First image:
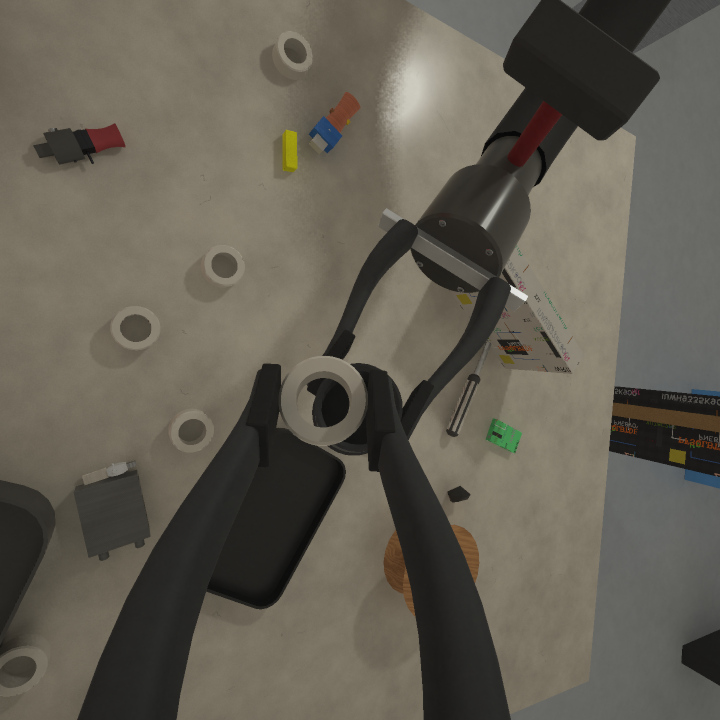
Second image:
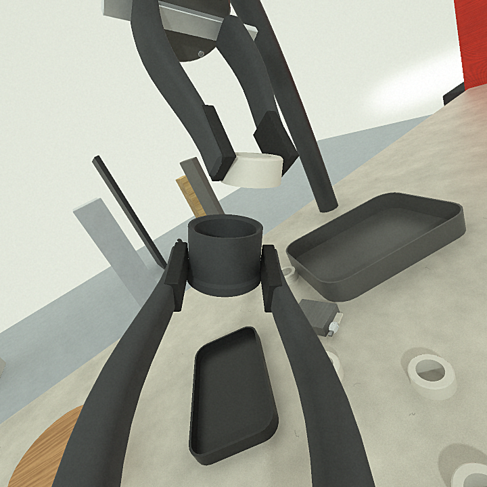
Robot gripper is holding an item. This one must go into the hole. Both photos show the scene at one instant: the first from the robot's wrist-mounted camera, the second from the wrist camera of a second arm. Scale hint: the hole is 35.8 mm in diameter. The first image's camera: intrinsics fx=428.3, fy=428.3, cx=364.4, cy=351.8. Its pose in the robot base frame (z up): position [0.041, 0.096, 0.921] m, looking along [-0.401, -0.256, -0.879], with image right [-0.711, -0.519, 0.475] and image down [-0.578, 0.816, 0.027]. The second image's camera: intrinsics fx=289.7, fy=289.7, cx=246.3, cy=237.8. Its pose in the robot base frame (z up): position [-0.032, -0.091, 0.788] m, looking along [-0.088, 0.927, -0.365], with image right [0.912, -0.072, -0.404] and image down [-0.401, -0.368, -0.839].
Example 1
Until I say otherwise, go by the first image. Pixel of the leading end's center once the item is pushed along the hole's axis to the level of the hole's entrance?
(323, 409)
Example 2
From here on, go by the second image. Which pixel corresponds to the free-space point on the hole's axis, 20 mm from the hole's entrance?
(226, 190)
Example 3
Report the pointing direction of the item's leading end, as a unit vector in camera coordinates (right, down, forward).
[-0.05, 0.93, 0.37]
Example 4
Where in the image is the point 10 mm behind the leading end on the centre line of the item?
(251, 164)
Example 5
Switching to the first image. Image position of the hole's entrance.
(358, 406)
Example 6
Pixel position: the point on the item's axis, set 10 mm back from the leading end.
(323, 400)
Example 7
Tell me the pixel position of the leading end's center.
(323, 403)
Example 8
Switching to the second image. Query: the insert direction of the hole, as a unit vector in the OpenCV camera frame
[-0.05, 0.93, 0.37]
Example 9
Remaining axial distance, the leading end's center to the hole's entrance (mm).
23.3 mm
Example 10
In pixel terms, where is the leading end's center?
(250, 181)
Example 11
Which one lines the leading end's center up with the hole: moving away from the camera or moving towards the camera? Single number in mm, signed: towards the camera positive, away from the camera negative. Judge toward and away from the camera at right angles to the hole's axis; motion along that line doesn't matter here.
11.2
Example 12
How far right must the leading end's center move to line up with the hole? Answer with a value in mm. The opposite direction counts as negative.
-13.1
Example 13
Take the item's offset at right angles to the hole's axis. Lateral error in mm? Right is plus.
13.1 mm
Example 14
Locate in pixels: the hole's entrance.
(225, 225)
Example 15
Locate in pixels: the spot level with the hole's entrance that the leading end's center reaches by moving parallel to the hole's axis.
(248, 220)
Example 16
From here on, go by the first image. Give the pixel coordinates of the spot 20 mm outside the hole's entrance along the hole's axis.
(362, 401)
